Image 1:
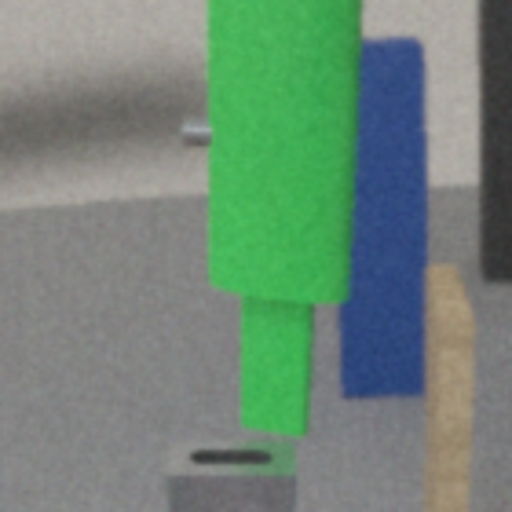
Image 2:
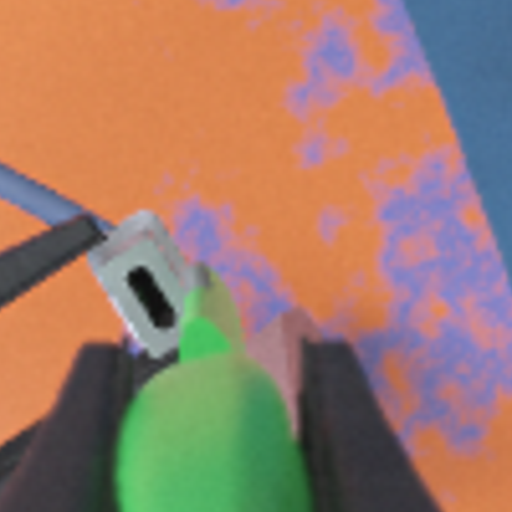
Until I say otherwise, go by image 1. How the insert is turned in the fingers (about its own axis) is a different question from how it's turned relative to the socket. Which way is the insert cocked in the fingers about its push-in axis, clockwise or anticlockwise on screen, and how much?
anticlockwise, 14.0°

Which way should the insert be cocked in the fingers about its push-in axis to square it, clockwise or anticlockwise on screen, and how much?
clockwise, 14.0°

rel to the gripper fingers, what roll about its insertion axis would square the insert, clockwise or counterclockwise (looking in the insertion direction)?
clockwise

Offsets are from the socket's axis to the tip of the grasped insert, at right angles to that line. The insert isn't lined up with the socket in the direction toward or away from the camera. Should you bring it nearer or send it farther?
Nearer

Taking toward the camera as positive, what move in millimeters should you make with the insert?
5.1 mm

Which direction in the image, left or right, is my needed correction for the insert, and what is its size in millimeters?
Left, 3.8 mm

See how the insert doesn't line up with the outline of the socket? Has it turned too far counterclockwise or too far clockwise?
clockwise

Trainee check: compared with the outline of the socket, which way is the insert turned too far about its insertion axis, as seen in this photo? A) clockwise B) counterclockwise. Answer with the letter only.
A

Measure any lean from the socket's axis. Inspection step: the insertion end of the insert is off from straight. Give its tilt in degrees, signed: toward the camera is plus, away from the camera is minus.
-4.3°
